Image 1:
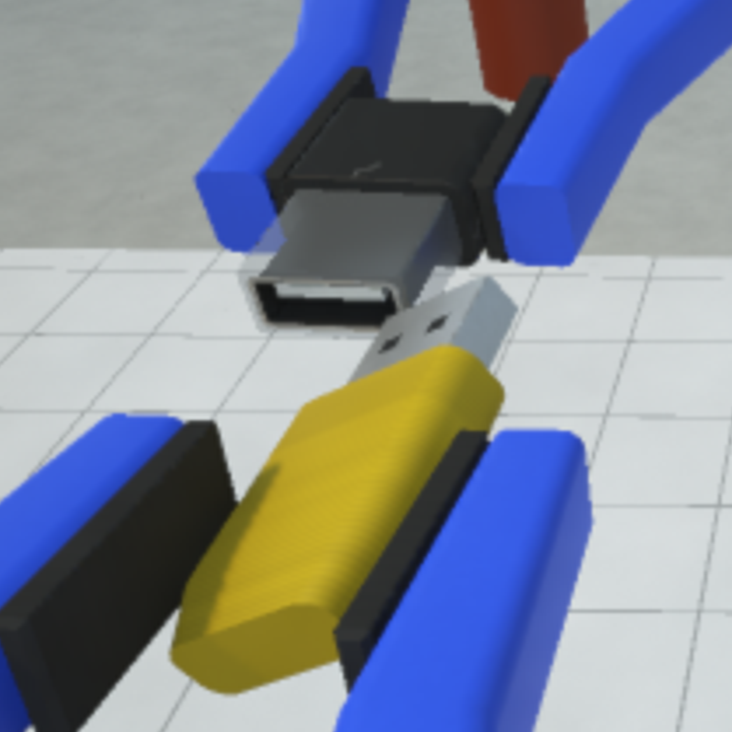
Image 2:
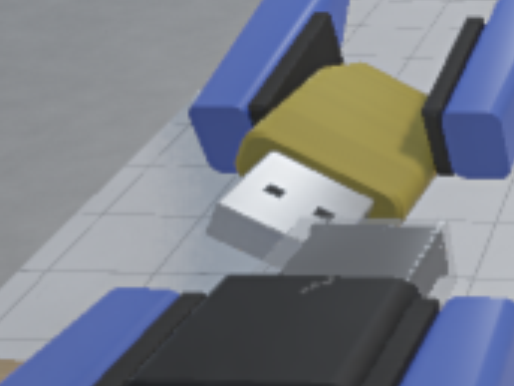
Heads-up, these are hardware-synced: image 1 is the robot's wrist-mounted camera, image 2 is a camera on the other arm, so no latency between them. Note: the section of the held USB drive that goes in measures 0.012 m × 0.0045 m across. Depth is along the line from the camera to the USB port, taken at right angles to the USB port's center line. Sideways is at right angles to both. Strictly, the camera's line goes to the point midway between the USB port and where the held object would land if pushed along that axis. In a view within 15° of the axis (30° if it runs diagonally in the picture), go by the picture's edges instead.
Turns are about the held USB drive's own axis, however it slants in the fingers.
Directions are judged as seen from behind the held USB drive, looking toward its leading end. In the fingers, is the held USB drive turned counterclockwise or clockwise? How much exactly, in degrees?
counterclockwise, 29°
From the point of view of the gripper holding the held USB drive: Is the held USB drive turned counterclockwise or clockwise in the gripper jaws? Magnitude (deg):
counterclockwise, 29°
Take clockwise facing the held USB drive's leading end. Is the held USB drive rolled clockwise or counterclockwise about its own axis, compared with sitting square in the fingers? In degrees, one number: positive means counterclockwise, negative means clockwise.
-29
